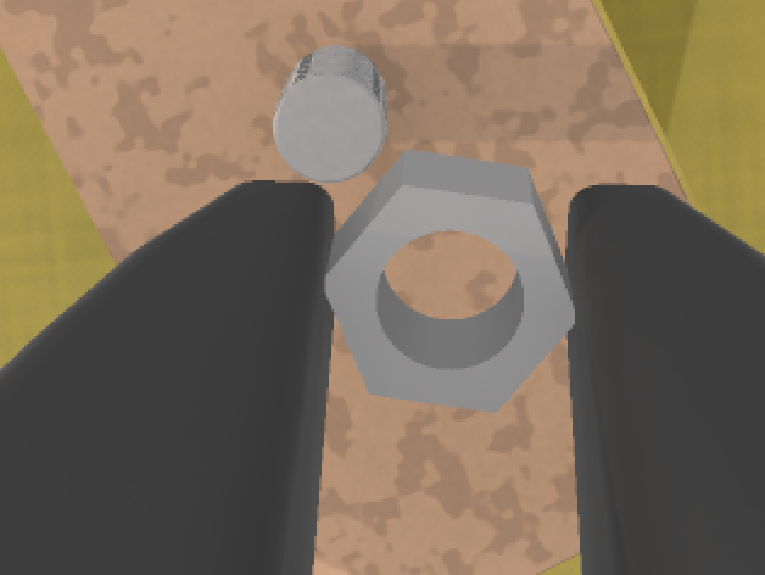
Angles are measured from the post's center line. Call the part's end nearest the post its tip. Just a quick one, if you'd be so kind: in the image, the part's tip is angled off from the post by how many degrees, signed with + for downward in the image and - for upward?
-6°
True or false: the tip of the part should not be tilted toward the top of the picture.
True
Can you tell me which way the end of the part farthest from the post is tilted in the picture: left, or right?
Left
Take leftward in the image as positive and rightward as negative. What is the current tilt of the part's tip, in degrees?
-3°
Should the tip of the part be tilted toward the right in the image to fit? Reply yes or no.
no
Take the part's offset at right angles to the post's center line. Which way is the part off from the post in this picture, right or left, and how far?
Right, 7.8 mm
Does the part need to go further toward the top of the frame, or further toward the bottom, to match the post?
Further toward the top
